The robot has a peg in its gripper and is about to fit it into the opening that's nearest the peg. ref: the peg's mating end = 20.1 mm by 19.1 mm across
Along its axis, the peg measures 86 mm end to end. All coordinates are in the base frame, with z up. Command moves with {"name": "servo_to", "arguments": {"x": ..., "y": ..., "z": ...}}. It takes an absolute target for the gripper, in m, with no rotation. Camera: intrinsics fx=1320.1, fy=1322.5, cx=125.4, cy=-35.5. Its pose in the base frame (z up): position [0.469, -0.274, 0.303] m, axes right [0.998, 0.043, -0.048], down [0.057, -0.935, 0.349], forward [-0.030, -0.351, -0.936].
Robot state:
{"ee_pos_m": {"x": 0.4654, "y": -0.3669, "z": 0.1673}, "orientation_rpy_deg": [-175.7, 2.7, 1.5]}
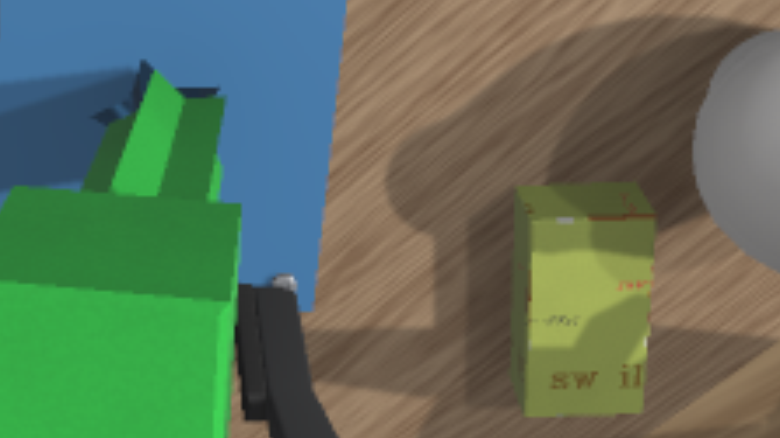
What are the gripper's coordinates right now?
{"x": 0.4654, "y": -0.3669, "z": 0.1673}

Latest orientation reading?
[-175.7, 2.7, 1.5]

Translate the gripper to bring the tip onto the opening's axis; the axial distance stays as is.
{"name": "servo_to", "arguments": {"x": 0.4634, "y": -0.3679, "z": 0.1673}}
